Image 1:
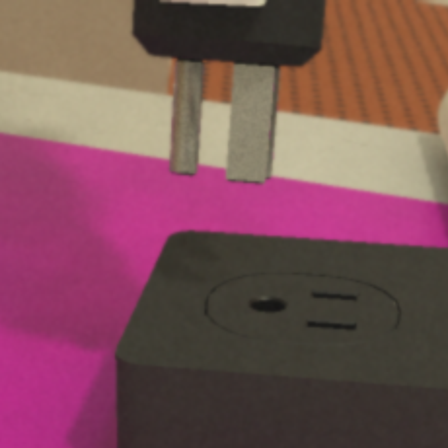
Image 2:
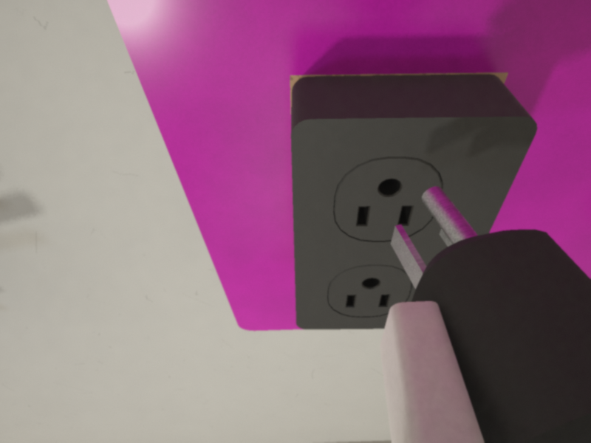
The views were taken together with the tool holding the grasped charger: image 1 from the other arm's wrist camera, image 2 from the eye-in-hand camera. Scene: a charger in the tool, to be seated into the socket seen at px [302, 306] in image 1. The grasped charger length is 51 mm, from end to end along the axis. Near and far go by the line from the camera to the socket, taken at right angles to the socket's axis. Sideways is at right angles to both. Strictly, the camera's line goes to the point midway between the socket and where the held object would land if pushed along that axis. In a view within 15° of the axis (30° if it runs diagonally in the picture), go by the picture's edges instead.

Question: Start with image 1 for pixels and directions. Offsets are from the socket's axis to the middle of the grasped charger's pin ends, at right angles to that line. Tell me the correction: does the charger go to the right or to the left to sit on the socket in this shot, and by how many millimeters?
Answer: To the right, 15.0 millimeters

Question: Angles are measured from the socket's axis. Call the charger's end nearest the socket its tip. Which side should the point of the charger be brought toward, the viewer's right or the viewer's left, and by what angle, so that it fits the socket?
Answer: The viewer's right, 2°

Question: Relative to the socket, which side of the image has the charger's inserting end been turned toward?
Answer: Left

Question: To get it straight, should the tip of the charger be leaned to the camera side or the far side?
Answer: Lean it 13° to the far side.

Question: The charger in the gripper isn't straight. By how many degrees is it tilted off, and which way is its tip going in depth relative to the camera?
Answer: 13°, tip toward the camera

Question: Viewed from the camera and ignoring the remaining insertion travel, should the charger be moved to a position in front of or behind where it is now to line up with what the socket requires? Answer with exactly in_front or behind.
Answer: in_front
